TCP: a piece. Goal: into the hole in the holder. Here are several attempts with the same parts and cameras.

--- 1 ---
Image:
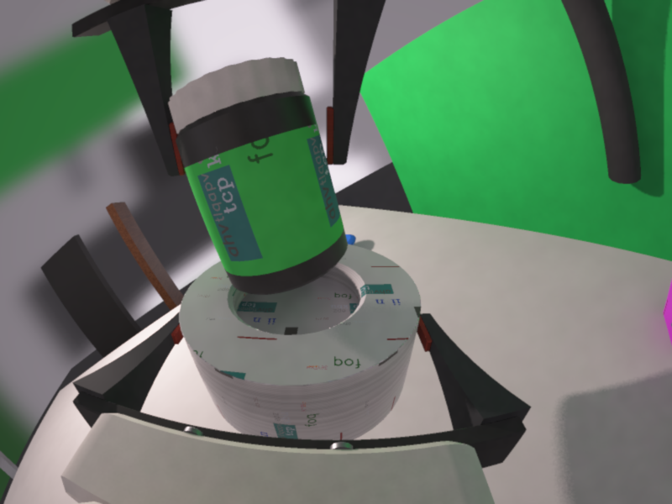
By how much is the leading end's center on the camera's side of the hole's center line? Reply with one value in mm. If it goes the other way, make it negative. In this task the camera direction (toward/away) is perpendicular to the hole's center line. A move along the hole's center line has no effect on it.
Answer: -5.0
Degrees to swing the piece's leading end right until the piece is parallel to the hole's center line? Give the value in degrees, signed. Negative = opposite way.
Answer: -13.6
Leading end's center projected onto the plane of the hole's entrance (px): (290, 282)
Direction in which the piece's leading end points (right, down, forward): [0.24, 0.87, 0.43]

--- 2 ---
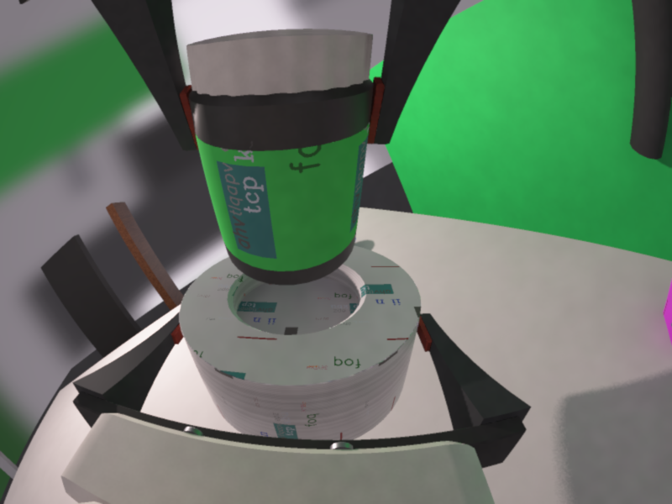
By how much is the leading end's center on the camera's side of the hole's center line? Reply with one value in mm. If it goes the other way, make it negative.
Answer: -3.7
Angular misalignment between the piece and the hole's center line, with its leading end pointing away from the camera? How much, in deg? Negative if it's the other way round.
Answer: 21.0
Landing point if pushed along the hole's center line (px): (294, 283)
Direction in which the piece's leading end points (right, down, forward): [-0.05, 0.69, 0.72]

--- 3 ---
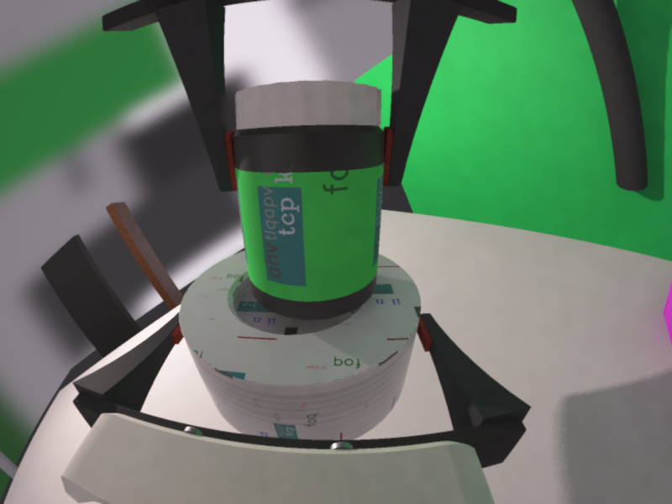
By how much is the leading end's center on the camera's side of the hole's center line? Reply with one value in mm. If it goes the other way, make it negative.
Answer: 1.1
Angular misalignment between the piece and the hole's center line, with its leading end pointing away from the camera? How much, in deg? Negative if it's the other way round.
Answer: 0.0
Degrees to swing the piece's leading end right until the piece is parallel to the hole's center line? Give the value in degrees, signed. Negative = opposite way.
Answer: 0.0
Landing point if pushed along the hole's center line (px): (313, 288)
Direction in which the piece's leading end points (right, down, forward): [0.00, 0.90, 0.43]
